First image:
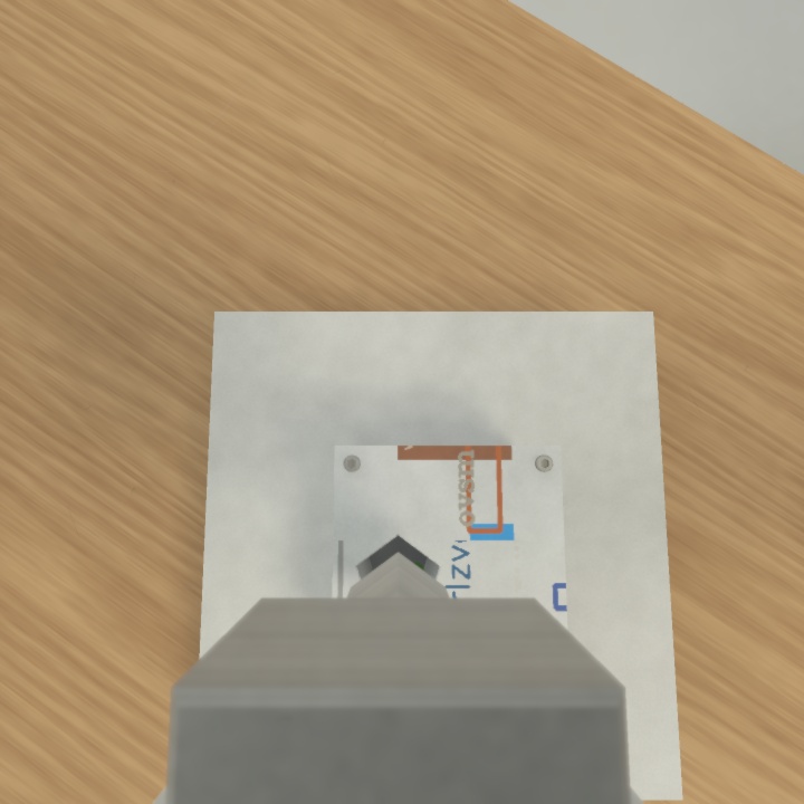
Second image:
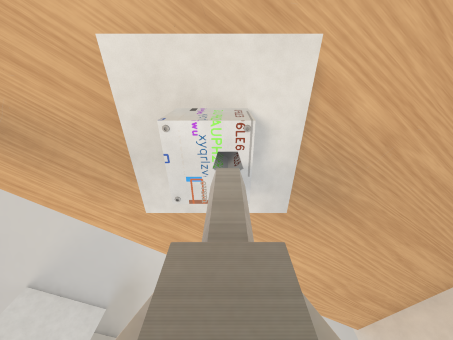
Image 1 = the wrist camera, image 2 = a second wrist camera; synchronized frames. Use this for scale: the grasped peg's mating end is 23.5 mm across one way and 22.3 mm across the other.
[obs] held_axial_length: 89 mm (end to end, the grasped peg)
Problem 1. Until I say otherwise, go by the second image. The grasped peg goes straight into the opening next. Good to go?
Yes. It's lined up and straight, so guide it straight in.
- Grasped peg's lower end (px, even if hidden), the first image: (398,602)
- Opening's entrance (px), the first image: (398,580)
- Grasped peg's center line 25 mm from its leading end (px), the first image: (398,637)
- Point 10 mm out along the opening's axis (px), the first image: (398,588)
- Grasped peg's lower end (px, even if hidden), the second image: (227,180)
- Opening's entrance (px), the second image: (227,164)
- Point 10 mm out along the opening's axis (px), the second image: (227,170)
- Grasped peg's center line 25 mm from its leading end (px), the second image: (227,205)
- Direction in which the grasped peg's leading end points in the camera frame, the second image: [0.00, -0.46, 0.89]
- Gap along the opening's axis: 24.4 mm
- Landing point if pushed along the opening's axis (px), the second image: (227,164)
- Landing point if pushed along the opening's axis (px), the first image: (398,579)
